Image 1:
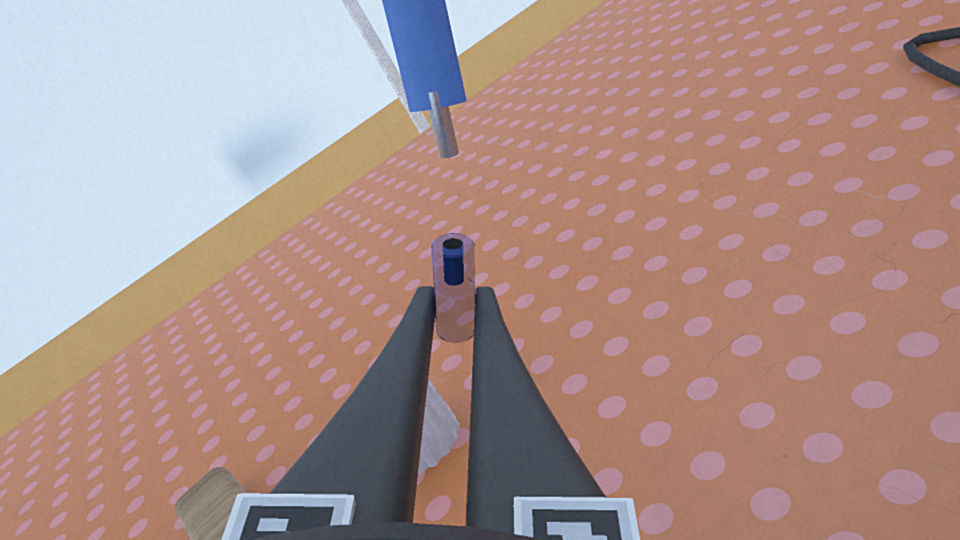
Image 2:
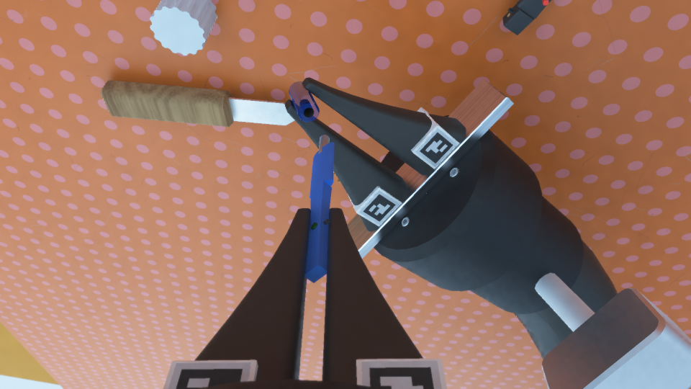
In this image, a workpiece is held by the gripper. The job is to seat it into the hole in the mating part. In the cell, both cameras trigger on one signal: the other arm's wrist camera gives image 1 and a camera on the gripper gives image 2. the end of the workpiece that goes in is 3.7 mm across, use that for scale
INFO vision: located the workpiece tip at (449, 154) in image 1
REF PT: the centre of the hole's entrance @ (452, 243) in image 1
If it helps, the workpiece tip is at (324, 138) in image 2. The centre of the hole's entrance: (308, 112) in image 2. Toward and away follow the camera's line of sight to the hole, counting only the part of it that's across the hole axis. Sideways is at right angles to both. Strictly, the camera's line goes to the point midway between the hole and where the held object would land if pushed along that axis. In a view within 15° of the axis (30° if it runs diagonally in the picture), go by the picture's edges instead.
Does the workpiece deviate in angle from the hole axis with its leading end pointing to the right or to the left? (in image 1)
Right
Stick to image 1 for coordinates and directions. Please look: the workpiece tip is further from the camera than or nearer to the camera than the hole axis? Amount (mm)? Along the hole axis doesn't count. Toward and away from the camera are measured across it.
Nearer, 2.1 mm
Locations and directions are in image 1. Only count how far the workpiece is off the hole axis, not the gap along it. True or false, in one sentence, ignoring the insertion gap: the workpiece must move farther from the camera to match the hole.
True, it must move farther from the camera.
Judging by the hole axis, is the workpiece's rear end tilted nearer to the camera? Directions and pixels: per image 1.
No
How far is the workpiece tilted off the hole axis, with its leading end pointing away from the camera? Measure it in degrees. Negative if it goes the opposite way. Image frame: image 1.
-10
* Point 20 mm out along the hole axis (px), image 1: (449, 154)
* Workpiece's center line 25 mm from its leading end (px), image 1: (416, 13)
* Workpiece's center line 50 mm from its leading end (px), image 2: (319, 225)
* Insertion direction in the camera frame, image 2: [-0.25, -0.54, 0.80]
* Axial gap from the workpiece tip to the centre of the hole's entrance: 21.0 mm
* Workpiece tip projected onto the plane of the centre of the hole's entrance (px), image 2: (313, 115)
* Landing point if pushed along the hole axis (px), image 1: (453, 249)
